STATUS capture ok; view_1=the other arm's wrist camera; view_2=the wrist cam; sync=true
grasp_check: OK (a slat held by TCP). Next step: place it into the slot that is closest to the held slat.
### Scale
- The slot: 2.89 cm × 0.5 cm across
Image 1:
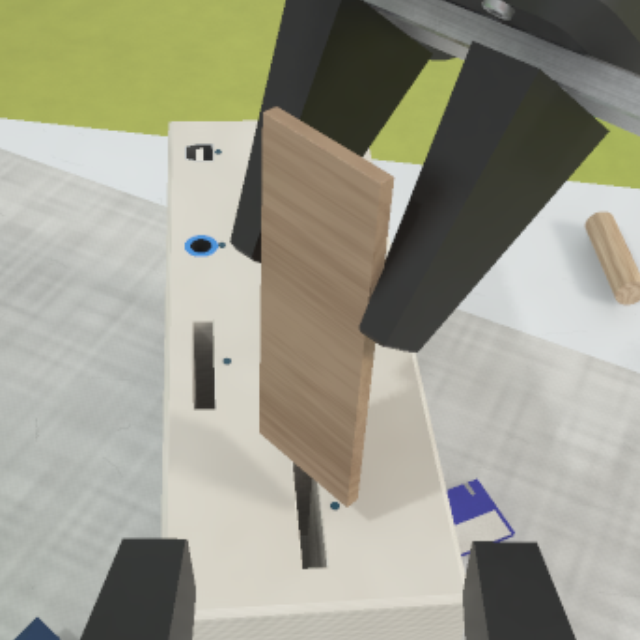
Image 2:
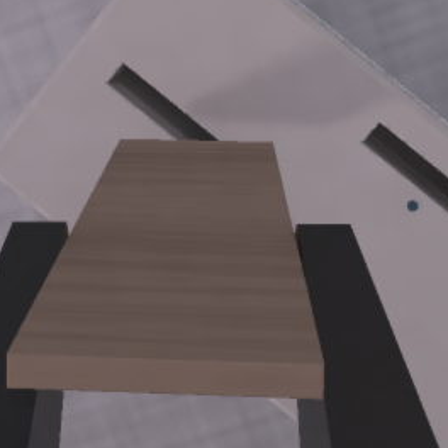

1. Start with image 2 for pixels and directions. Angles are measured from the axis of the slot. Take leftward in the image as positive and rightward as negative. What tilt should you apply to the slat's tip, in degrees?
-2°
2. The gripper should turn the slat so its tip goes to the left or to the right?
So the tip goes to the right.
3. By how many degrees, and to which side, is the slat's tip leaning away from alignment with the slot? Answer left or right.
2 degrees, left
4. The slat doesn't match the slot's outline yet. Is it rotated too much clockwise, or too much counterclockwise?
It's rotated too much counterclockwise.
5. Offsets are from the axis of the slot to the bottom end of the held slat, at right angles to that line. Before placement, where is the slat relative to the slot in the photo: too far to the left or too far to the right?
It's too far to the right.
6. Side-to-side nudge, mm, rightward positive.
-4.4 mm
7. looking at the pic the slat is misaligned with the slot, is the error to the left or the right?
to the right
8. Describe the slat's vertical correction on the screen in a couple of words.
Move it up
